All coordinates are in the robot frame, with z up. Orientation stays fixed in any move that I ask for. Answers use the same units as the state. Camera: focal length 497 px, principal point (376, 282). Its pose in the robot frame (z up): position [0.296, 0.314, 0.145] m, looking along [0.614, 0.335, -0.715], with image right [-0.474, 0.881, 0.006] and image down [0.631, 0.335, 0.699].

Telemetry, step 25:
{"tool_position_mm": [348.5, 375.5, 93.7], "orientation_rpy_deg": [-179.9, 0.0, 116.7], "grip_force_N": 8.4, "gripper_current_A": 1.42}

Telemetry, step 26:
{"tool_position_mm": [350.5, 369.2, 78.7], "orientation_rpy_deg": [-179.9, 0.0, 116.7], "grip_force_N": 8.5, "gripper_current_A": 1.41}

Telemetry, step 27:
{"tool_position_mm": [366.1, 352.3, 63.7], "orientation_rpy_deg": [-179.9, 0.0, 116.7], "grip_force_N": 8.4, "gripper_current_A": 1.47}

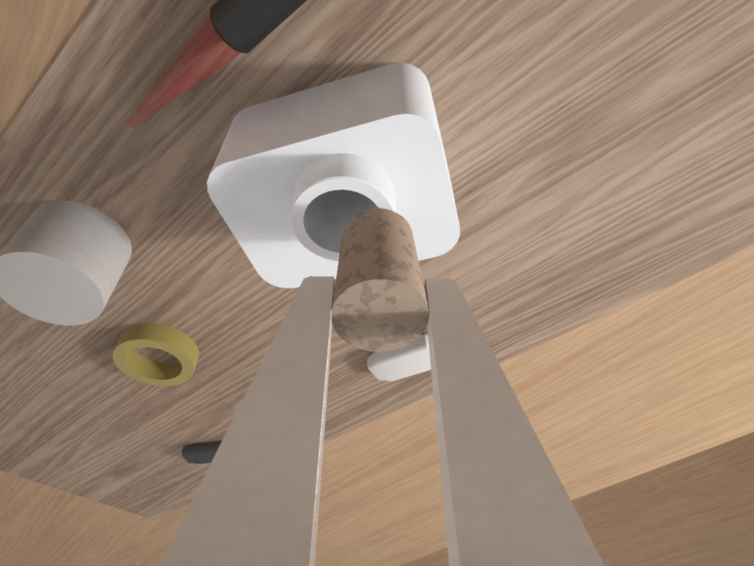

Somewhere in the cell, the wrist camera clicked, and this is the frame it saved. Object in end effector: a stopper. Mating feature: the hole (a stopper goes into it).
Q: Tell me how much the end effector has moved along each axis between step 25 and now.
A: [17.6, -23.2, -30.0]
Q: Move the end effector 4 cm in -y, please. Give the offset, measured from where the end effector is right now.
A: [0.0, -40.0, 0.0]
